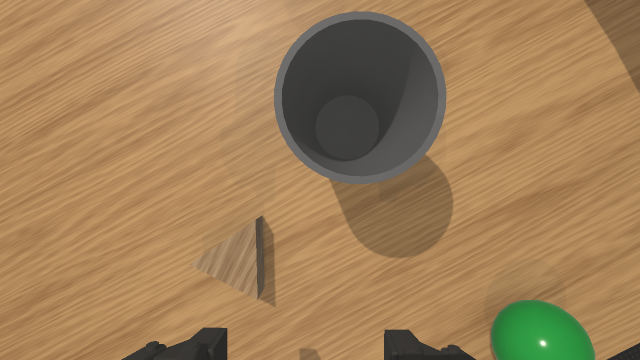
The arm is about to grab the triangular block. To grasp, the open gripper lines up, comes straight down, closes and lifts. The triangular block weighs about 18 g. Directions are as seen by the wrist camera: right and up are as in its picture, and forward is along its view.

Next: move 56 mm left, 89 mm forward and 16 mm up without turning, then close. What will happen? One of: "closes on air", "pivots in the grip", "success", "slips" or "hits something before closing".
success

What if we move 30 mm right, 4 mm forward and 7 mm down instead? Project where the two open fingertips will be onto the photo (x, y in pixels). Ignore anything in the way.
(296, 358) and (449, 359)

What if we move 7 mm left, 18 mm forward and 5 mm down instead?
(224, 337) and (362, 339)
